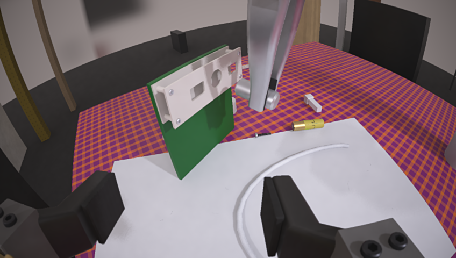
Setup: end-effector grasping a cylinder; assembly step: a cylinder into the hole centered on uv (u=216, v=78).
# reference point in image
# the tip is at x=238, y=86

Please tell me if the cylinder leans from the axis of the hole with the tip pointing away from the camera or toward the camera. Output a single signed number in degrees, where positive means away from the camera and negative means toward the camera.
-4.7
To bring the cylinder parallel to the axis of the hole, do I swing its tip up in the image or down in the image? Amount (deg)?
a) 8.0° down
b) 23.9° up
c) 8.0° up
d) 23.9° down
a
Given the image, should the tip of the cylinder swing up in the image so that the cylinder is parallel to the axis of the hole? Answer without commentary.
No
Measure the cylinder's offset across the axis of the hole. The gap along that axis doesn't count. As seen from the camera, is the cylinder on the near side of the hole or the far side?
far
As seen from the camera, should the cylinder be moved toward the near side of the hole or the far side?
near
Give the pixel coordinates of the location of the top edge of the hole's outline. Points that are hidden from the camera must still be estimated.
x=218, y=69
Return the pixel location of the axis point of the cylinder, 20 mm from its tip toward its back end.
x=255, y=93
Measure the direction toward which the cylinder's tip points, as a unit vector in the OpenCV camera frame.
[-0.82, -0.42, 0.38]
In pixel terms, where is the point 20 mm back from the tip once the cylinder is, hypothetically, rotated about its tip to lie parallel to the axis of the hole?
x=255, y=90
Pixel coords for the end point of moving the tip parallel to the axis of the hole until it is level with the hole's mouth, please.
x=222, y=82
